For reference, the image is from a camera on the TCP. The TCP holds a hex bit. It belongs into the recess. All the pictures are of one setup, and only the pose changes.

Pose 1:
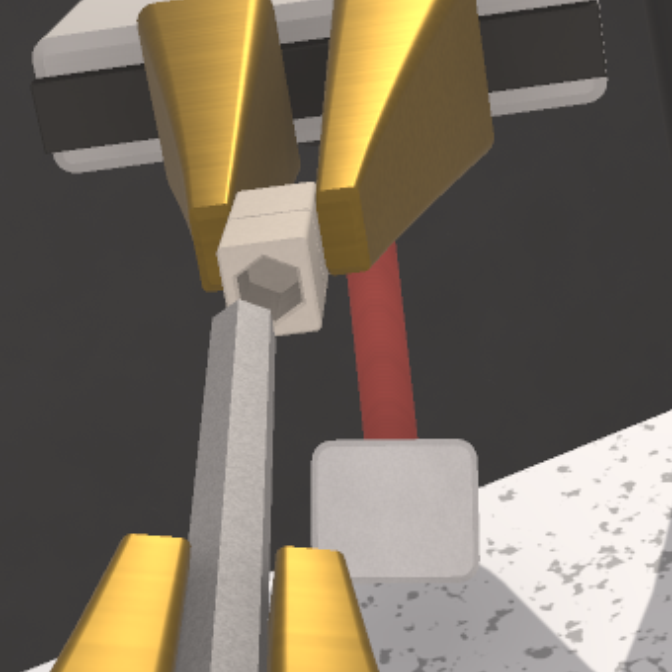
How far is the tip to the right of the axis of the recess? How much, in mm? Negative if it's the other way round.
-2
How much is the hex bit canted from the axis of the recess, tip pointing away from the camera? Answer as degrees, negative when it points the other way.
-4
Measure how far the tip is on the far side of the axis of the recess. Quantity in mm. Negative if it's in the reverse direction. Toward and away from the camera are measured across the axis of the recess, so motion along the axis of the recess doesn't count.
1
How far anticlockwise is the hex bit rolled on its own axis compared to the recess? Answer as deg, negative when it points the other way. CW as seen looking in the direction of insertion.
-1

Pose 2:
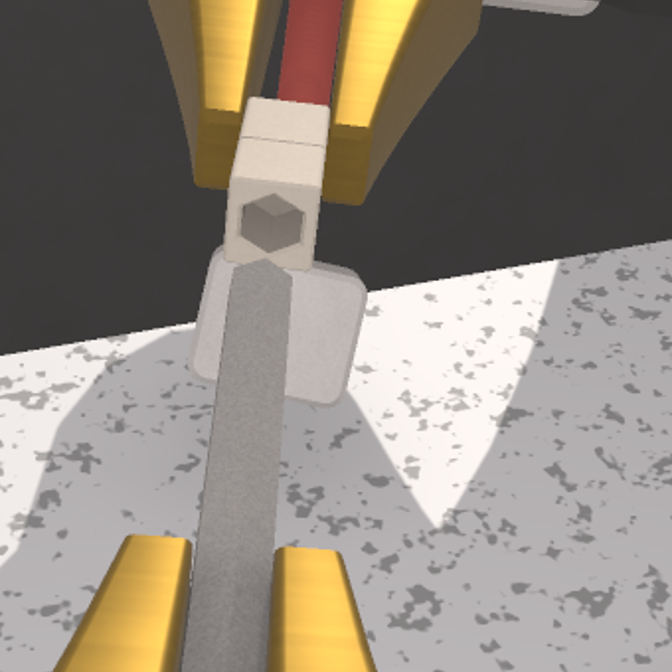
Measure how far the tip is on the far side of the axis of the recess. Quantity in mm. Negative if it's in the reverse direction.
-1
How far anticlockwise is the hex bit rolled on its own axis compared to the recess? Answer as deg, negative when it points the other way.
-5
